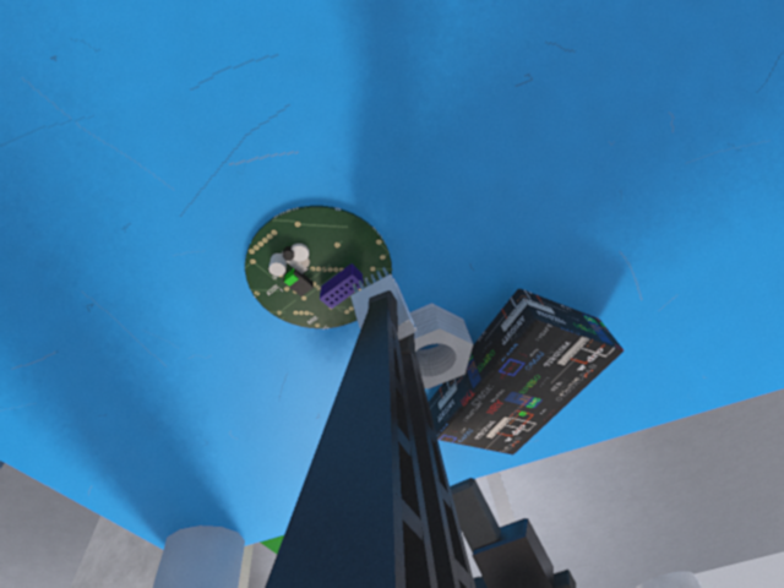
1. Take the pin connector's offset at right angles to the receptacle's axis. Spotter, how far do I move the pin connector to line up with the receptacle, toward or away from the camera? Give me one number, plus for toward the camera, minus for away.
-8.0 mm
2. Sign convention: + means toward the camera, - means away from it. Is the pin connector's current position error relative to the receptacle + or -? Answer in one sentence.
The error is +.
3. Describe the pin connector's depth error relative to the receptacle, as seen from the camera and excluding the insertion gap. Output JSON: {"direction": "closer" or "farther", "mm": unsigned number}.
{"direction": "closer", "mm": 8.0}
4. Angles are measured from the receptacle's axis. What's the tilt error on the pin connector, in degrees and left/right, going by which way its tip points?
7° left
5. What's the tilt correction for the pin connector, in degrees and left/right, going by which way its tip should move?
7° right
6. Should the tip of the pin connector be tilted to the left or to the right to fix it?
The tip should be tilted to the right.
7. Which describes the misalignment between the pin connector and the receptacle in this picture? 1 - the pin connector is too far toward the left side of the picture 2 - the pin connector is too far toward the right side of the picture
2
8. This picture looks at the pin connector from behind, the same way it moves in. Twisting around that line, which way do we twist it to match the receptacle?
Counterclockwise.
